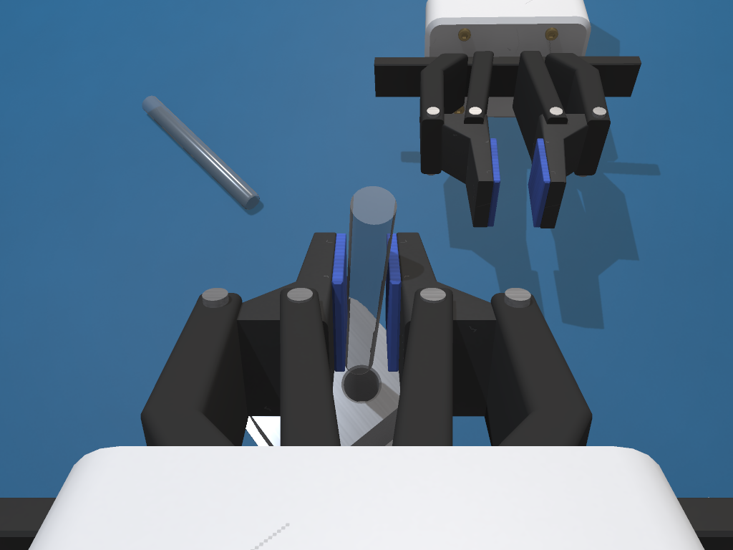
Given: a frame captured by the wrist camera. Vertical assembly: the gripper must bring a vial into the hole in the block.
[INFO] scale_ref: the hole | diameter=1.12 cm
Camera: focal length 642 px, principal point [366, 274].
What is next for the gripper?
Swing the vial's tail end 3 degrees left, pivoting on its leading end. Shift the vial 2.1 mm to the near side. Then guide it straight in.
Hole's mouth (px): [361, 384]
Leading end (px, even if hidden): [358, 361]
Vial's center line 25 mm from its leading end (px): [361, 327]
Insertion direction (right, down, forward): [0.00, 0.47, 0.88]
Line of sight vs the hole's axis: 18 degrees
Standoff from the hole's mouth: 14.2 mm
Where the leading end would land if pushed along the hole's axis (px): [359, 377]
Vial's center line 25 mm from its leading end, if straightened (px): [357, 328]
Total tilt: 3 degrees
